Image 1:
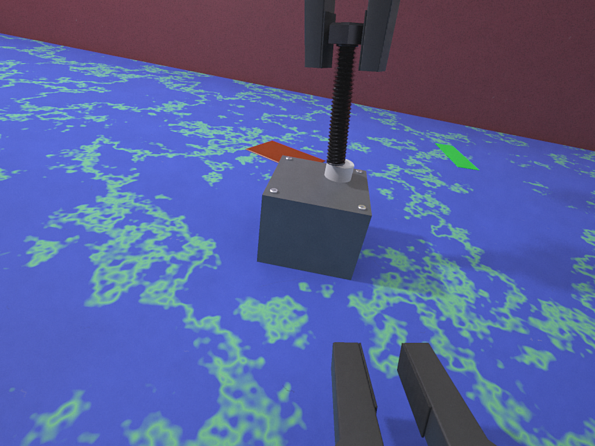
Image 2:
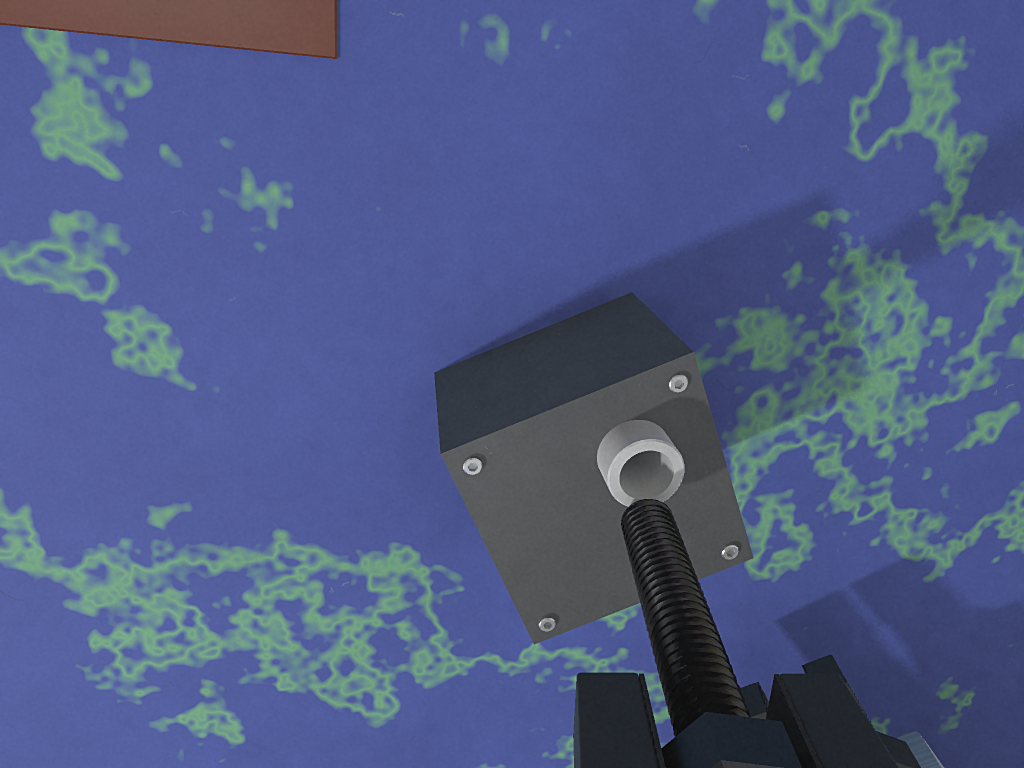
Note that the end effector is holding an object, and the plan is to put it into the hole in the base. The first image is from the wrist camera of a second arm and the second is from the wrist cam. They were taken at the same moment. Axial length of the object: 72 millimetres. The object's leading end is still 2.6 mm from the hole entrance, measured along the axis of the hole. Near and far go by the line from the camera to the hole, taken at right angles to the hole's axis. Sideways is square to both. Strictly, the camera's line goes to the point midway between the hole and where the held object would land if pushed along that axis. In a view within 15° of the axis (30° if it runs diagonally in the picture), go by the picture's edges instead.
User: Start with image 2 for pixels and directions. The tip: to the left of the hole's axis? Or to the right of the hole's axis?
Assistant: Left
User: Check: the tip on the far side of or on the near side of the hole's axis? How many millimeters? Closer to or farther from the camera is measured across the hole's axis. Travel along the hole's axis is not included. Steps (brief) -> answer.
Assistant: Image 2: tip at [646, 520], hole at [646, 475]
Image 1: tip at [335, 163], hole at [340, 162]
Let g be the gap along the axis, d the offset away from image 2's camera, and s the offset to the right in image 2
s ≈ -4.9 mm
In image 2 it looks 8.5 mm out along the axis: 0.58 g + 0.82 d + 0.02 s = 8.5
In image 1 it looks -1.0 mm out along the axis: 0.93 g - 0.35 d + 0.07 s = -1.0
Solving: g = 2.6 mm, d = 8.7 mm
Answer: Far side, 8.7 mm
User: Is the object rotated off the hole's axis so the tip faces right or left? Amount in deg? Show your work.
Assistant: Tip at [646, 520]
50 mm back along its center line: [702, 695]
If it were straight, that would be at [740, 696]
The difference has a component of 32.2 px left
At about 6.31 px/mm, that's 32.2 / 6.31 = 5.1 mm
Its tail end leans asin(5.1 / 50) = 6° that way, so its tip points right
Answer: Right, 6°
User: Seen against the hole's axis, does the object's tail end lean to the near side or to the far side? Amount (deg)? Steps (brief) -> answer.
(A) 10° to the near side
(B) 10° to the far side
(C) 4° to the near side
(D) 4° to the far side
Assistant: Tip at [646, 520]
50 mm back along its center line: [702, 695]
If it were straight, that would be at [740, 696]
The difference has a component of 16.6 px to the near side
At about 4.46 px/mm, that's 16.6 / 4.46 = 3.7 mm
Its tail end leans asin(3.7 / 50) = 4° that way, so its tip points to the far side
Answer: C
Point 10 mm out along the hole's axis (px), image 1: [344, 147]
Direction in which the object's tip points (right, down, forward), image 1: [-0.04, 0.87, 0.49]
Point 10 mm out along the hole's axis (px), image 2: [661, 499]
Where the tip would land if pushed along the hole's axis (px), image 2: [643, 513]
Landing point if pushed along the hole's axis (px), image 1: [334, 167]
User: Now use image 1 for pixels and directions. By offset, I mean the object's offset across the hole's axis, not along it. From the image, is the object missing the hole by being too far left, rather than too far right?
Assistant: Yes
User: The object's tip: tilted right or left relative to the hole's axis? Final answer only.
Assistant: Right
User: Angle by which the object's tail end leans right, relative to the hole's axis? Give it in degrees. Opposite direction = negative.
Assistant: -7
